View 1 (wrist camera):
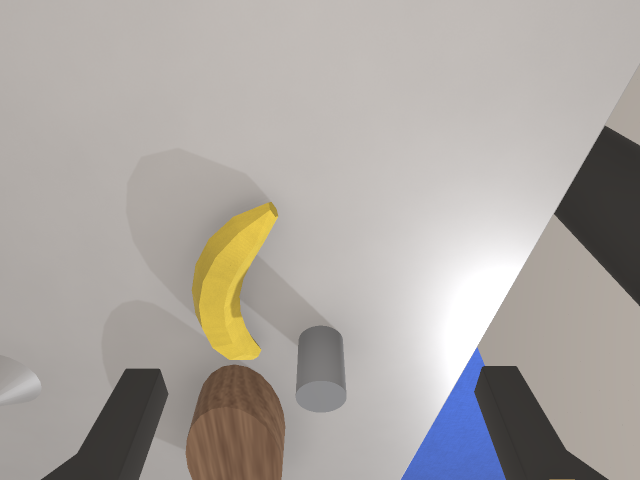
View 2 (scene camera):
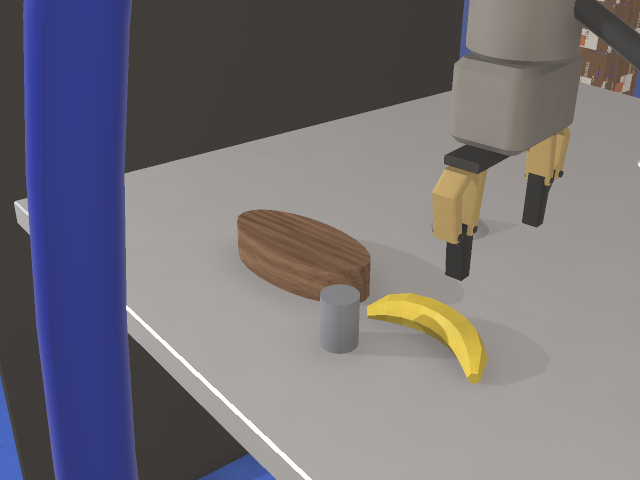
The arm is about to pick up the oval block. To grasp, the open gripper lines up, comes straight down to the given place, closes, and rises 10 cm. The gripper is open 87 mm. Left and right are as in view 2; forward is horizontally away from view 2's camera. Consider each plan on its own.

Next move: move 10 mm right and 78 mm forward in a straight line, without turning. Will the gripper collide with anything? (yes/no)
no

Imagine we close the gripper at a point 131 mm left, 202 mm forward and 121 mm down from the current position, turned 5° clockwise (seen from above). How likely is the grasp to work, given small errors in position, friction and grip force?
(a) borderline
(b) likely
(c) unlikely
b

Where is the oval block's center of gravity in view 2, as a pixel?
(301, 254)

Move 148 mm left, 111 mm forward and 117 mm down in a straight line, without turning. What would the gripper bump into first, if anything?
The oval block

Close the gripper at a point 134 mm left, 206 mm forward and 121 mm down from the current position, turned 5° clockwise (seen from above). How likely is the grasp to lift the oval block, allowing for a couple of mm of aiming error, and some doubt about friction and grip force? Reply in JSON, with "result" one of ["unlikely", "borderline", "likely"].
{"result": "likely"}

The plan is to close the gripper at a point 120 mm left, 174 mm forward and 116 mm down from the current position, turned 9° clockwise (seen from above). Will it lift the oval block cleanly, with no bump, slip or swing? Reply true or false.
false
